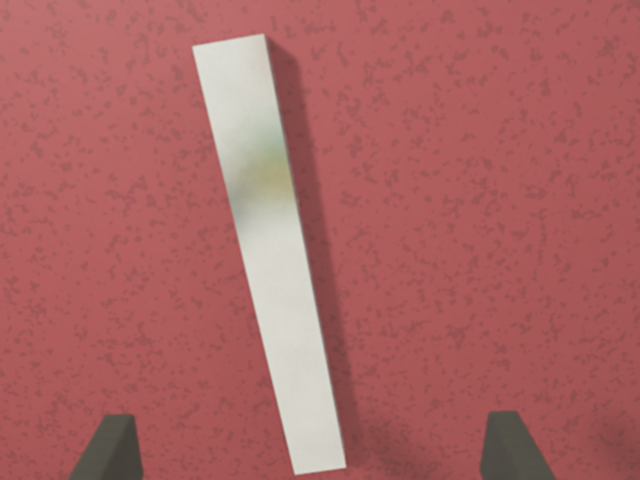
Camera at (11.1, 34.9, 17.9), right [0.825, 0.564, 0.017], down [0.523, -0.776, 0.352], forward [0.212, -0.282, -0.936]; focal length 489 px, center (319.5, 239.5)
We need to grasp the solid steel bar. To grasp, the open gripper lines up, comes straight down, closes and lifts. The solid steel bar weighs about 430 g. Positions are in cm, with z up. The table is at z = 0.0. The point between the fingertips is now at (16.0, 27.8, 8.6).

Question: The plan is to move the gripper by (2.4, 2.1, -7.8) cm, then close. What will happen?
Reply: A finger hits the solid steel bar on the way in.
